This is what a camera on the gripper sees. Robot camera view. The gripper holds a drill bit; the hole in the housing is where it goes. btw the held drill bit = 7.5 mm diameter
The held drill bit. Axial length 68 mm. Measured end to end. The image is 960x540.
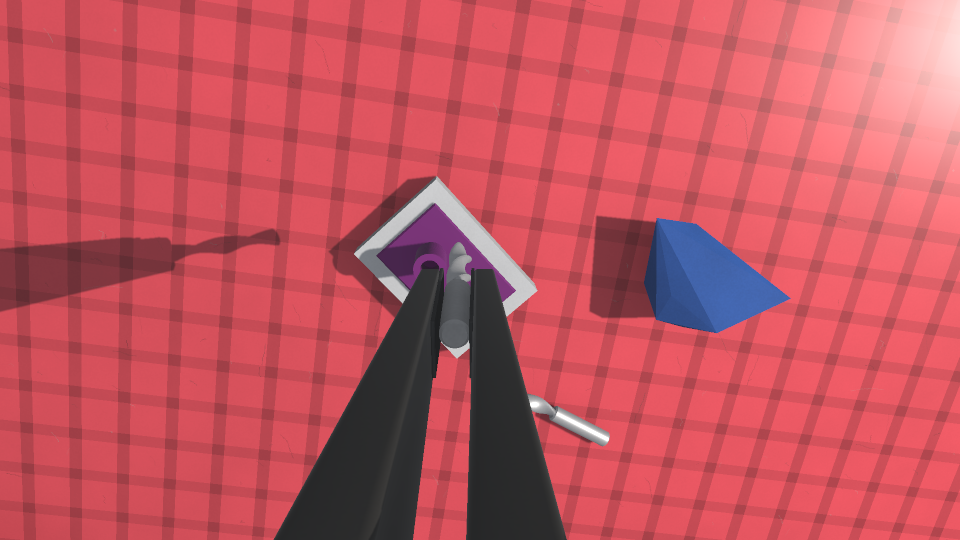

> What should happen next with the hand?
Swing the drill bit's back end 2° right and 2° up in the image, pivoting on its leading end. Move the drill bit 12 mm left and 16 mm down in the image. Then push it straight in.
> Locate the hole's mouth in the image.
(429, 269)
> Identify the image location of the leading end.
(460, 252)
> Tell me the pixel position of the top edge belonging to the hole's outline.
(429, 260)
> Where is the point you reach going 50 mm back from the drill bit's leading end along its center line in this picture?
(456, 306)
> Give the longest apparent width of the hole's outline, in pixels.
20 px
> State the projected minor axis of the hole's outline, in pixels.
19 px
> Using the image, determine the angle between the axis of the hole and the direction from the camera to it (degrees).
16°
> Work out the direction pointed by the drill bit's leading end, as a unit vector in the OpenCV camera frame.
[-0.01, -0.31, 0.95]
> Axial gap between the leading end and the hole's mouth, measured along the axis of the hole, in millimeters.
36 mm
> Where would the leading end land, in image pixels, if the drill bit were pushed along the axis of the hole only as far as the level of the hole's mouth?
(459, 228)
